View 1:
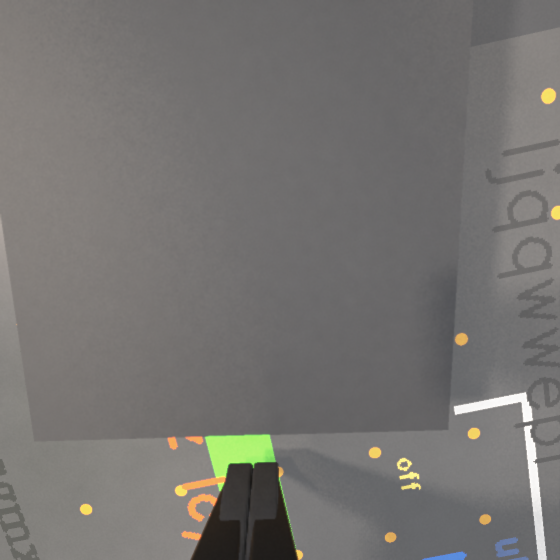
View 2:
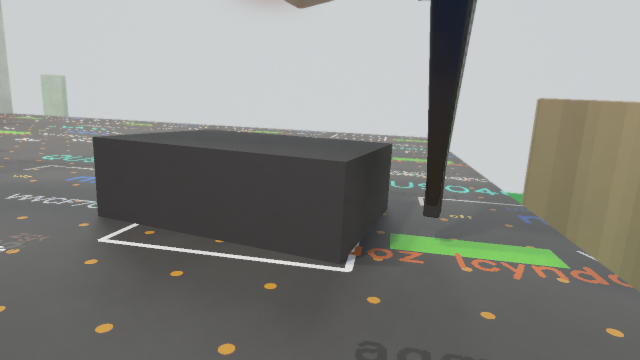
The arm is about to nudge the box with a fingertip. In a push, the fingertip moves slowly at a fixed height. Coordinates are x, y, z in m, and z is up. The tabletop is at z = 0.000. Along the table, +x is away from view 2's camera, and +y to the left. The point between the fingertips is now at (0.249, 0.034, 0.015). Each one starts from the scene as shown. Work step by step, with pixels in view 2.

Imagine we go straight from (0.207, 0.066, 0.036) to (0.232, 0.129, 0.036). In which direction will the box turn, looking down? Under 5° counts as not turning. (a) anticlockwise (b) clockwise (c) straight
Center of mass: (256, 177)
Path: (386, 189) to (243, 172)
Looking along the push, its line passes 0.051 m left of the center of mass.
Pushing on the left turns it clockwise.
Answer: b

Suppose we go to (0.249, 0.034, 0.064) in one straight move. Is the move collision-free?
Path of the gripper's tip: (432, 213) to (442, 119)
Height above the table: 0.015 m to 0.064 m
Nothing is in the way.
Answer: Yes.

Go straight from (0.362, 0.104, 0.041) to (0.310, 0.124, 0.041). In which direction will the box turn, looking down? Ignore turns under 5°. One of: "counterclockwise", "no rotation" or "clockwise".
Center of mass: (256, 177)
Path: (307, 139) to (274, 145)
Looking along the push, its line passes 0.001 m right of the center of mass.
That leaves almost no lever to turn it.
Answer: no rotation

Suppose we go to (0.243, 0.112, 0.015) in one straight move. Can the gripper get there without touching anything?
Path of the gripper's tip: (432, 213) to (281, 209)
Height above the table: 0.015 m to 0.015 m
After 0.033 m, a finger hits the box at (372, 150).
Answer: No.

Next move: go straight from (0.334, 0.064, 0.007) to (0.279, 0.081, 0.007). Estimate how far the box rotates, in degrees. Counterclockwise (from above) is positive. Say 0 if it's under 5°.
Center of mass: (256, 177)
Path: (358, 190) to (338, 209)
Looking along the push, its line passes 0.051 m left of the center of mass.
Pushing on the left turns it clockwise.
Answer: -28

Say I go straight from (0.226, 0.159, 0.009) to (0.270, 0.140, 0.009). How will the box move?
Center of mass: (256, 177)
Path: (175, 228) to (237, 205)
The line of the push goes through the center of mass.
That leaves almost no lever to turn it.
Answer: It slides along with almost no turn.

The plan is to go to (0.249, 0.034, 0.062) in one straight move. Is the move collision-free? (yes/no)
Path of the gripper's tip: (432, 213) to (441, 123)
Height above the table: 0.015 m to 0.062 m
Nothing is in the way.
Answer: yes

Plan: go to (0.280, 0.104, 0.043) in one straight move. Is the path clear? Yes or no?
Path of the gripper's tip: (432, 213) to (302, 146)
Height above the table: 0.015 m to 0.043 m
After 0.031 m, a finger hits the box at (375, 150).
Answer: No
